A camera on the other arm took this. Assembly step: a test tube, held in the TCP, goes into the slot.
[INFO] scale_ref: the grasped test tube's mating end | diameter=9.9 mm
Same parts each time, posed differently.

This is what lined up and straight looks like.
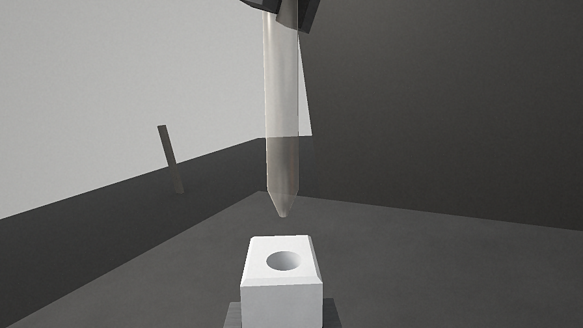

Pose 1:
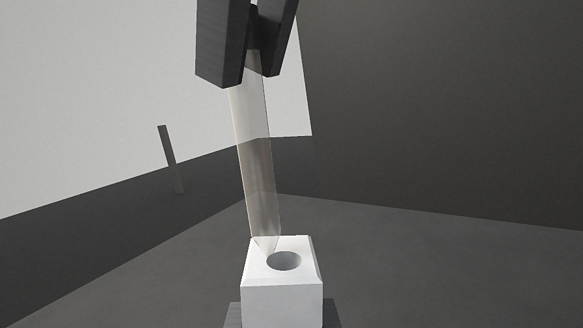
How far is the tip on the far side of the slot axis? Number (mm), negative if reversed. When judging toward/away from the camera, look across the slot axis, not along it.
2.9

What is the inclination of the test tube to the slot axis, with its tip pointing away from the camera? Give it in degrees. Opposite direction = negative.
7

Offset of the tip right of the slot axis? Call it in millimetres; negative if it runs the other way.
-4.9
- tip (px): [269, 255]

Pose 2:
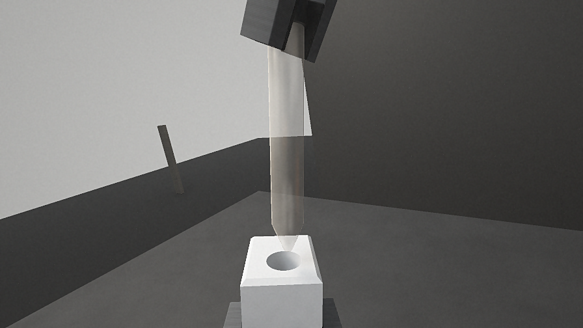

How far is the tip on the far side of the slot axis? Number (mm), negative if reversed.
-4.3

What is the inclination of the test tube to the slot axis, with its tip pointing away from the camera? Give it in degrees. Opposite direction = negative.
-1

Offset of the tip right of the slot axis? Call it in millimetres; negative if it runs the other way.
1.3
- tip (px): [288, 249]

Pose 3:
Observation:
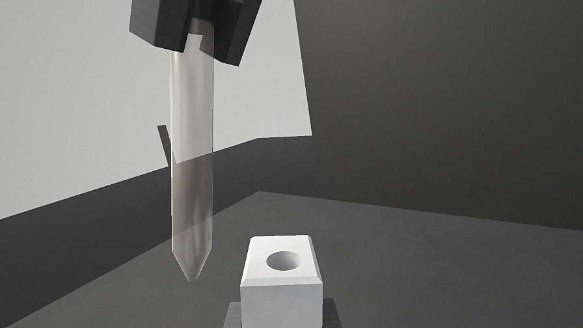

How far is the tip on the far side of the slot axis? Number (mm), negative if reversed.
-11.5

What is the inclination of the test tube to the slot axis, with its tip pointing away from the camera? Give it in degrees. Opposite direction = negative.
-4

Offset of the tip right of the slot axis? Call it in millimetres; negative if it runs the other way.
-26.9
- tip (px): [192, 279]

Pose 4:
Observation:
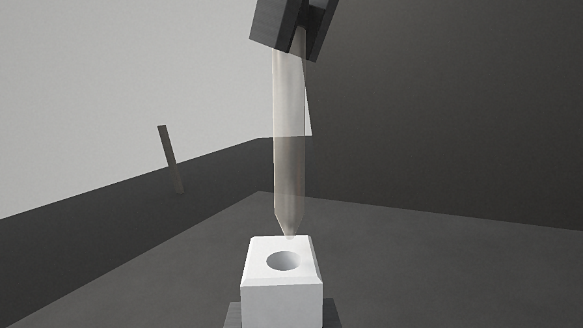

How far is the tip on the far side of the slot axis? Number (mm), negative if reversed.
1.1

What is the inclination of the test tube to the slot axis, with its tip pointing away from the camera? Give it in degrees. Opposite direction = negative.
-2

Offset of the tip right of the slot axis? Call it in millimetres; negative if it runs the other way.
2.0
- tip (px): [289, 238]

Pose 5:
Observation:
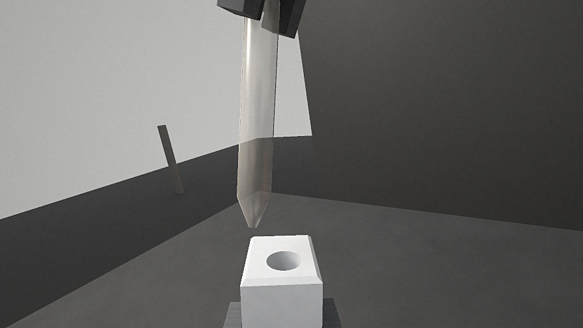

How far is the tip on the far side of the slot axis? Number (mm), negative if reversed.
-5.7

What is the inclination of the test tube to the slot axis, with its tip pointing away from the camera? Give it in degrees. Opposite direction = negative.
-6

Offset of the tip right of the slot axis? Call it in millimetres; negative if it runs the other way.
-9.6
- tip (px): [252, 226]

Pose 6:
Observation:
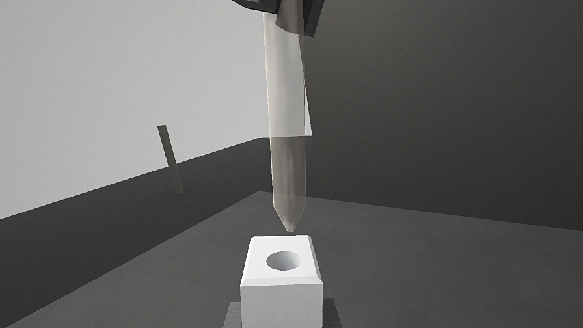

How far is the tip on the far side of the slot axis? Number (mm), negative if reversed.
-2.8

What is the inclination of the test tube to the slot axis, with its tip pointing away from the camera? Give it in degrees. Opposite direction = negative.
7

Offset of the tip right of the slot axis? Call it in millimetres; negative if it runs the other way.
2.3
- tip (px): [290, 230]

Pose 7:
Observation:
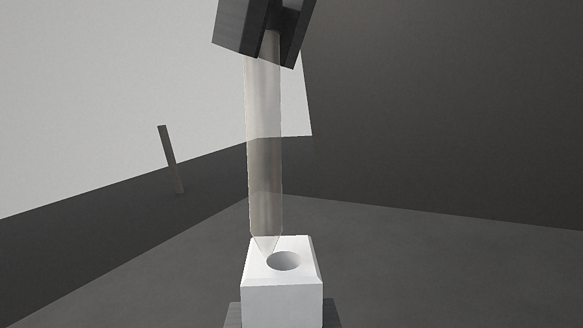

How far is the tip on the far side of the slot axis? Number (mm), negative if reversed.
-4.2

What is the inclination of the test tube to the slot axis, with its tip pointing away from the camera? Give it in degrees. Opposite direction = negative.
0

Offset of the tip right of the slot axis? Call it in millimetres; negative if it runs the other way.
-5.4
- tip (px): [267, 256]
